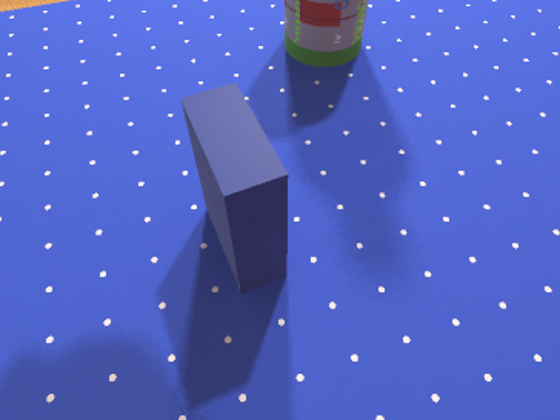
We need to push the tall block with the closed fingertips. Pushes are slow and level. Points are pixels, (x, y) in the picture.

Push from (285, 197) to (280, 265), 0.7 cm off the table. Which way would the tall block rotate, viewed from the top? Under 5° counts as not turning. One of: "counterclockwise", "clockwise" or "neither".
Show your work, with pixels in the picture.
In the picture, it goes mostly down.
The center of mass is at (238, 195). Projected to the push's height, it's at (243, 233).
The push's line passes right of the center of mass.
Pushing down, right of the center of mass, turns it clockwise.
Answer: clockwise
